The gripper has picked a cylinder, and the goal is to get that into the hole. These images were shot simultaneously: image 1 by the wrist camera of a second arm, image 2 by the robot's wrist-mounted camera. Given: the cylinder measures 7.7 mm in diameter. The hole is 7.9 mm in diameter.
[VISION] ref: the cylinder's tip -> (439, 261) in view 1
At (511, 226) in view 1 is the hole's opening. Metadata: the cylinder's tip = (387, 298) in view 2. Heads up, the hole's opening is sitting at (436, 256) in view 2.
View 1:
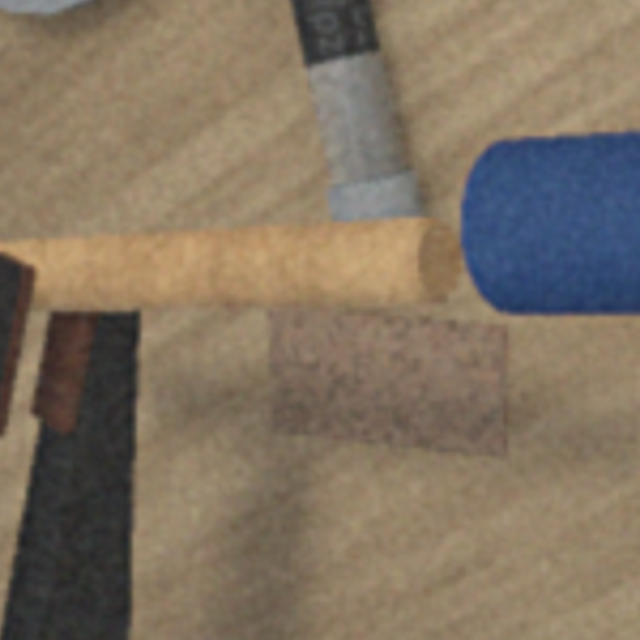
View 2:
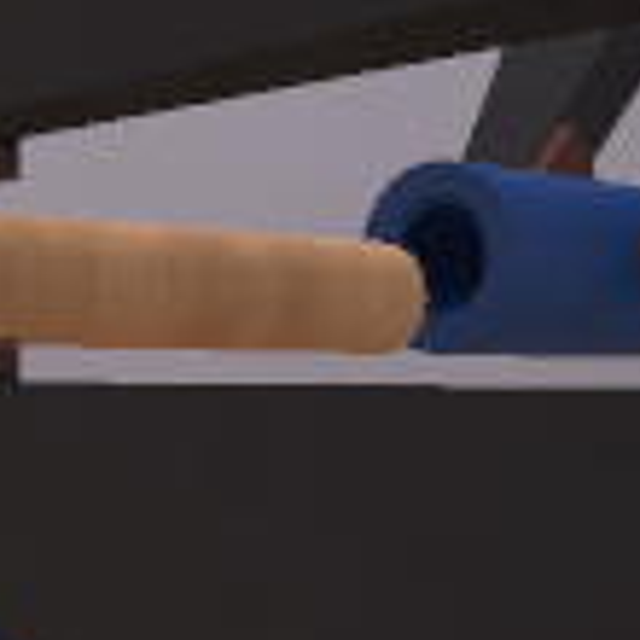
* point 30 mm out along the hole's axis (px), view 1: (239, 235)
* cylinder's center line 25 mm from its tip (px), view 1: (227, 268)
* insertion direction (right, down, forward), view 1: [0.81, 0.00, -0.58]
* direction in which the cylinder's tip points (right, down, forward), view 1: [0.81, -0.01, -0.58]
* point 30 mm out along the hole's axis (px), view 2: (170, 237)
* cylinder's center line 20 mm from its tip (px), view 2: (206, 289)
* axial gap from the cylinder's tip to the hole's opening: 9.8 mm
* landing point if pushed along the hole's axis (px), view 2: (465, 303)
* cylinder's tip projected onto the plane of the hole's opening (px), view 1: (535, 259)

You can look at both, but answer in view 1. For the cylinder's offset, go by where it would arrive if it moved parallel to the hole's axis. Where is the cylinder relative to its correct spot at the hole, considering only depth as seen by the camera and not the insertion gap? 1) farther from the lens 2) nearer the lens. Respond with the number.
1

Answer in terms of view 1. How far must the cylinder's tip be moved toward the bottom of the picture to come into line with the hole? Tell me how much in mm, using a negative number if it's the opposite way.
-2.7

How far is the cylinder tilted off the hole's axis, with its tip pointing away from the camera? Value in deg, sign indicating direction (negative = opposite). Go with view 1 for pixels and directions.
0

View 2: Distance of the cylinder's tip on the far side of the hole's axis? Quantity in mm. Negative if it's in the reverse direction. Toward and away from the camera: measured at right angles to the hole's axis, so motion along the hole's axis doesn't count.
-2.8

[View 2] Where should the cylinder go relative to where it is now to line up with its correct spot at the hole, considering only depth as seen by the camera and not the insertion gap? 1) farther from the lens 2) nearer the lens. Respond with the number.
1
